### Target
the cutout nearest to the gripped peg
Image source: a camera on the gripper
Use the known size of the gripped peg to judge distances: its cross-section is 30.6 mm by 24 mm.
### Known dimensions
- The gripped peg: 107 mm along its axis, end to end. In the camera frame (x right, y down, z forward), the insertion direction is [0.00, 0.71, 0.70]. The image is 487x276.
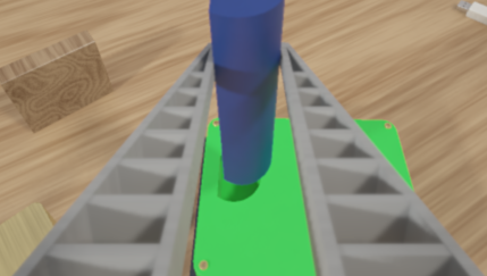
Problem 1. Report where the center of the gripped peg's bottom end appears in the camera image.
(242, 156)

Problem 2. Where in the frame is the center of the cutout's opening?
(234, 175)

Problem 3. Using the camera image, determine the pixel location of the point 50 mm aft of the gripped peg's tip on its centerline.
(240, 95)

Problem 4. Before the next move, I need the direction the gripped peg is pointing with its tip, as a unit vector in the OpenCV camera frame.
[0.00, 0.71, 0.70]

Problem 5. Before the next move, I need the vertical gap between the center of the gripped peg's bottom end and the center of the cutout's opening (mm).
43 mm

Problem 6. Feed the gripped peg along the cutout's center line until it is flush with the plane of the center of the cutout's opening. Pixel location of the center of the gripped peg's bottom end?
(242, 193)

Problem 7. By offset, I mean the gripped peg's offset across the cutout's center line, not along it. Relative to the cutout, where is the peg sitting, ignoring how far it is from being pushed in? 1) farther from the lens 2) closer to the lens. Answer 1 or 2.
2

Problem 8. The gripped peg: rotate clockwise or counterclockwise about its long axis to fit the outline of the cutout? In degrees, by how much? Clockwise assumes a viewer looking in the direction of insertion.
Clockwise, 1°
